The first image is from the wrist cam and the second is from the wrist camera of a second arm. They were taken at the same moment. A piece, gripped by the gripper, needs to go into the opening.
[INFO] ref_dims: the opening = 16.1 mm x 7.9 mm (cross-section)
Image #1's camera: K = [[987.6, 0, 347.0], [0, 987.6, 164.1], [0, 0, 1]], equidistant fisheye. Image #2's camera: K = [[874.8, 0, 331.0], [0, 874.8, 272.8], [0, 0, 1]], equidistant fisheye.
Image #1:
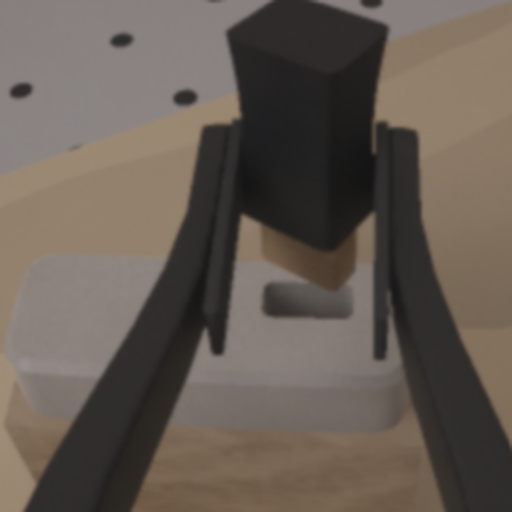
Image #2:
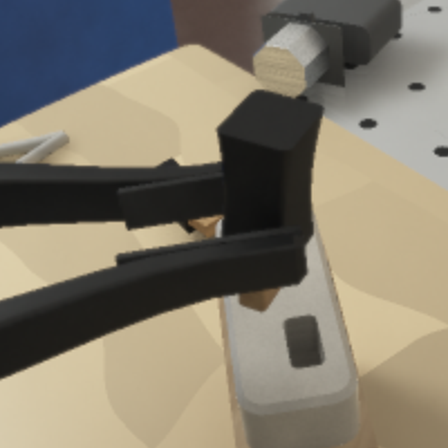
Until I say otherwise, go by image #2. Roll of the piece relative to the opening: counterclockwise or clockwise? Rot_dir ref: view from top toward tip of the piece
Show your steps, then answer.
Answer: Across its tip, its midline runs from (252, 284) to (278, 292)
Matched to the opening, that would run from (250, 289) to (279, 287)
So it's rolled about 32° clockwise
=> clockwise
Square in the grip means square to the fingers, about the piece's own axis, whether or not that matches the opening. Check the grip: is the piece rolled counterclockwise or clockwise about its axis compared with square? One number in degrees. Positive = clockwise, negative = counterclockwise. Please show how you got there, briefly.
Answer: Across its tip, its midline runs from (252, 284) to (278, 292)
Square in the fingers, that would run from (250, 289) to (279, 287)
So it's rolled about 32° clockwise
=> +32
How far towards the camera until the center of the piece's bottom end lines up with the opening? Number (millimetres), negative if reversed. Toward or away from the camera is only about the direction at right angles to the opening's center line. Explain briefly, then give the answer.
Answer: Image #2: tip at (265, 288), opening at (303, 341)
Image #1: tip at (308, 264), opening at (308, 300)
Let g be the gap along the axis, d the offset away from image #2's camera, and s the offset to the right in image #2
s ≈ -6.9 mm
In image #2 it looks 11.9 mm out along the axis: 0.69 g + 0.72 d + 0.02 s = 11.9
In image #1 it looks 0.2 mm across the axis (right is positive): -0.99 d + 0.12 s = 0.2
Solving: g = 18.5 mm, d = -1.0 mm
=> -1.0
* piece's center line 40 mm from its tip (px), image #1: (307, 41)
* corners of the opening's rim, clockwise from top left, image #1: (263, 281), (354, 283), (353, 319), (260, 317)
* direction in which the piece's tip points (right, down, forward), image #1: [-0.02, 0.79, 0.61]
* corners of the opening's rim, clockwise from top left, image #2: (281, 319), (315, 313), (327, 364), (291, 369)
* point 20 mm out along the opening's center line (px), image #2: (296, 275)
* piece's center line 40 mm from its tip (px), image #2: (271, 125)
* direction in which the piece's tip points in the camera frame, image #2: [-0.08, 0.75, 0.66]
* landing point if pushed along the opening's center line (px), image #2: (274, 348)
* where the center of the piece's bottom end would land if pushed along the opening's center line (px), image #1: (310, 332)
